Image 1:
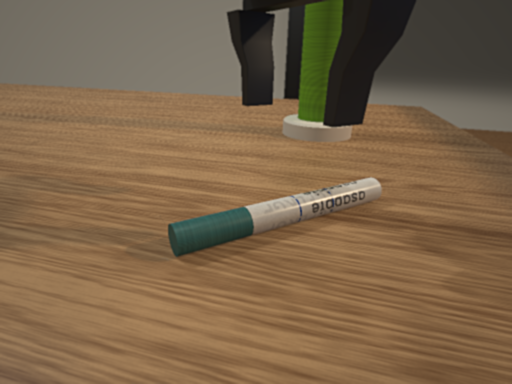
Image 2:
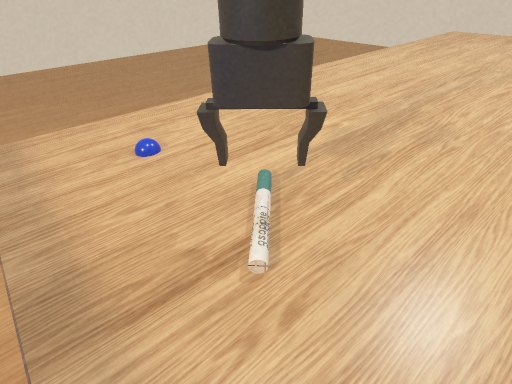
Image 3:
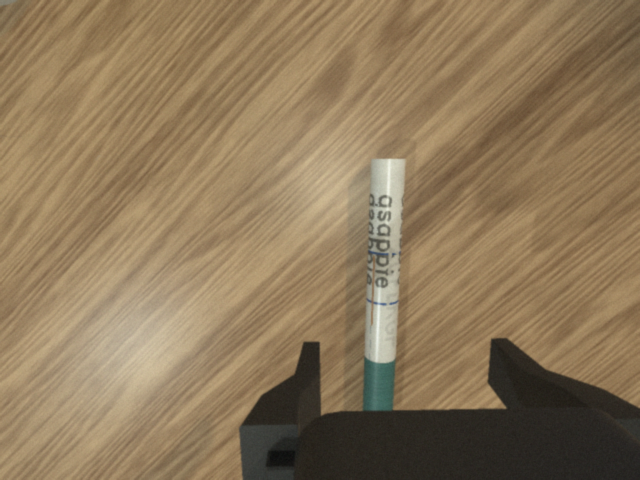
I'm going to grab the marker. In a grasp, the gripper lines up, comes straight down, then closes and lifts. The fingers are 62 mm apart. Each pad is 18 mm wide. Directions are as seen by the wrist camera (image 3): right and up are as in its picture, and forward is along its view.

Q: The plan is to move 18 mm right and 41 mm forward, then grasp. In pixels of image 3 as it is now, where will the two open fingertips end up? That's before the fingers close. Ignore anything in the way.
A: [357, 337] and [489, 334]

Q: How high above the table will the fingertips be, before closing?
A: 24 mm

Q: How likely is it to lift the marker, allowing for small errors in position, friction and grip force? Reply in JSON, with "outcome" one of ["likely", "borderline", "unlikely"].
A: {"outcome": "unlikely"}
